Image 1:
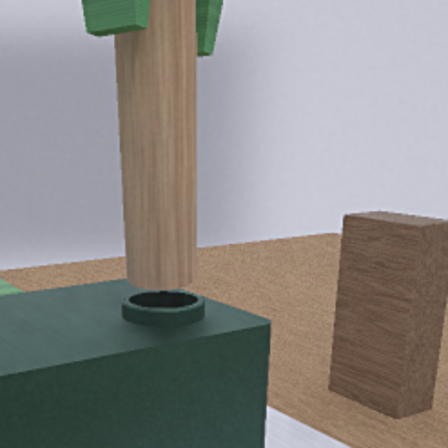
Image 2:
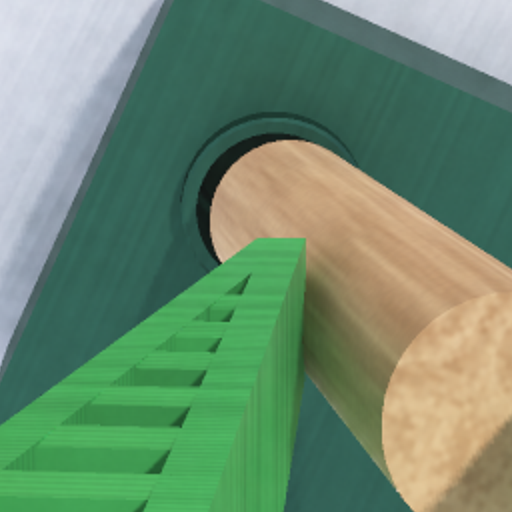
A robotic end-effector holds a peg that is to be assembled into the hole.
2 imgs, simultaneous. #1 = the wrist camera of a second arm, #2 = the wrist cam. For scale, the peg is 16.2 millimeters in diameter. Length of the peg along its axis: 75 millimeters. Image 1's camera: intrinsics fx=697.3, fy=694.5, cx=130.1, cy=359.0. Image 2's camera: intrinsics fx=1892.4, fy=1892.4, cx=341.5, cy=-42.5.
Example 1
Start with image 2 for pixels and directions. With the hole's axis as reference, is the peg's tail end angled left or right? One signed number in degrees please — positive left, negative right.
-8

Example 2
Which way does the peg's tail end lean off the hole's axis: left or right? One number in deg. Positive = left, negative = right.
-8

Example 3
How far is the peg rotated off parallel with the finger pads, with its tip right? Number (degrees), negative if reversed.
-15

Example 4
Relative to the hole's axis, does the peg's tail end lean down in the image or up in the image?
up

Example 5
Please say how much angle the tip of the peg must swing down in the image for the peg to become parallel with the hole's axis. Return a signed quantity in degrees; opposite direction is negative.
-3

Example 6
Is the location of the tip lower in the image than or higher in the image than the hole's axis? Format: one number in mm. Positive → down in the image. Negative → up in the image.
0
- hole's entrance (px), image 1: (163, 299)
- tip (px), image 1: (161, 277)
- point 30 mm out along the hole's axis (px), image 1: (163, 167)
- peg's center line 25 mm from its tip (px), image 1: (158, 167)
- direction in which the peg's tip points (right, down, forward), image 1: [0.05, 0.89, 0.46]
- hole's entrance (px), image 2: (274, 210)
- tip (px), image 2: (288, 219)
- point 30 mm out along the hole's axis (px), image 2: (286, 285)
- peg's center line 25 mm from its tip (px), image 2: (339, 266)
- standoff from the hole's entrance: 6 mm
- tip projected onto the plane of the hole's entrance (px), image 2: (286, 206)
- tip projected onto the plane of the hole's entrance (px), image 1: (161, 300)

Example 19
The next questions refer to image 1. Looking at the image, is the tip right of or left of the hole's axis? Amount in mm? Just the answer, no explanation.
0 mm

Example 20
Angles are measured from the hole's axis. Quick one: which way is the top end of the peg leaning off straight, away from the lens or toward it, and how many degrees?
Toward the lens, 9°

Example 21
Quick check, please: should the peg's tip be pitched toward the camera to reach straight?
Yes
